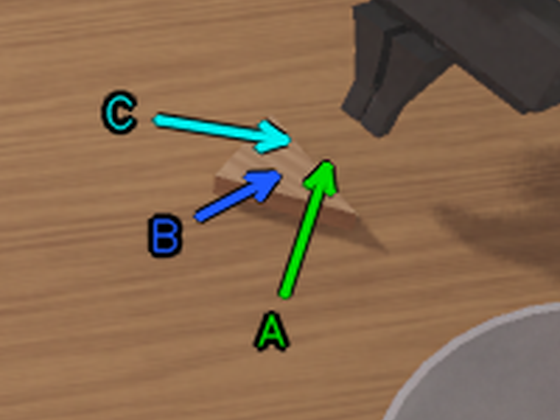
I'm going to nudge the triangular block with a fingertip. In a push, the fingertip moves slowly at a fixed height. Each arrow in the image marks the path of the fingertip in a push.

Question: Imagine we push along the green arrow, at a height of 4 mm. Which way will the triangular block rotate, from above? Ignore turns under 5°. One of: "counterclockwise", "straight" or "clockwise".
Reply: counterclockwise

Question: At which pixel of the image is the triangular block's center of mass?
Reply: (279, 176)
